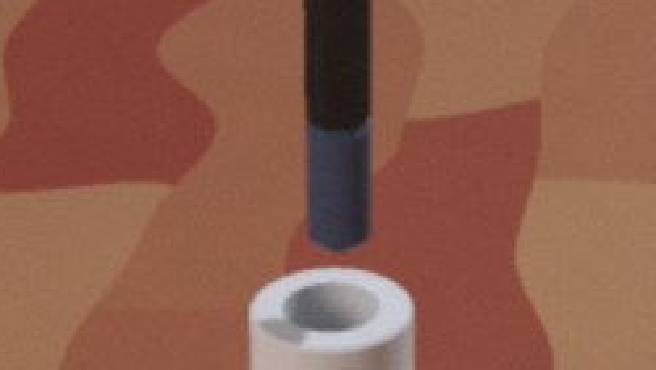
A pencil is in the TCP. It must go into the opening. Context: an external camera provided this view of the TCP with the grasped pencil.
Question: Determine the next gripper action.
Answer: It's lined up and straight, so push it straight in.
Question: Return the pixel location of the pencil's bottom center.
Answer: (339, 240)
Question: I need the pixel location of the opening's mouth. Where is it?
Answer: (331, 306)
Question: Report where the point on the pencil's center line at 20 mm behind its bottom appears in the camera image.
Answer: (337, 76)
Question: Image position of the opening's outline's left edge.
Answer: (282, 308)
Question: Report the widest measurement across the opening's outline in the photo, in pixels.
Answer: 98 px
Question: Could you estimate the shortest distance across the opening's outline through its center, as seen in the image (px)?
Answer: 49 px
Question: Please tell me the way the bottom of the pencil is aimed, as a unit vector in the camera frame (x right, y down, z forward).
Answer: [-0.05, 0.90, 0.43]
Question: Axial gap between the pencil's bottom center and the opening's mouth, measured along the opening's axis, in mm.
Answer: 8.4 mm
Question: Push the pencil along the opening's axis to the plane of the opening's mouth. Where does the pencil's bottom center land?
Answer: (340, 306)
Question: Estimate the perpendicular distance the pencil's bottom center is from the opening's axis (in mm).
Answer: 1.0 mm
